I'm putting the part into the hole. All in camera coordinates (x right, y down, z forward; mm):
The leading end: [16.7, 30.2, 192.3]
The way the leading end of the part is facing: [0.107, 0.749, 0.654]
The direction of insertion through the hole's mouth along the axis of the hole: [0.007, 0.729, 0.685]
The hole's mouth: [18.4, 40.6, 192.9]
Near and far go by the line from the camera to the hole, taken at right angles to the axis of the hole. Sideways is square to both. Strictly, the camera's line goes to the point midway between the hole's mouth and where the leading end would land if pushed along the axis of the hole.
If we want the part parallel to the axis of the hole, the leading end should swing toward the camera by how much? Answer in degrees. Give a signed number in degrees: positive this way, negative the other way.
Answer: -1
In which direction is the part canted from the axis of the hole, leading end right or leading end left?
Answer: right
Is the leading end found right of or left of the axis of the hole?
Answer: left
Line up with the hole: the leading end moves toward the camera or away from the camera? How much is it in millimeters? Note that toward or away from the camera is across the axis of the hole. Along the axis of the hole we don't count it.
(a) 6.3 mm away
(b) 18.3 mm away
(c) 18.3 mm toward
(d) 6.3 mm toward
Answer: d
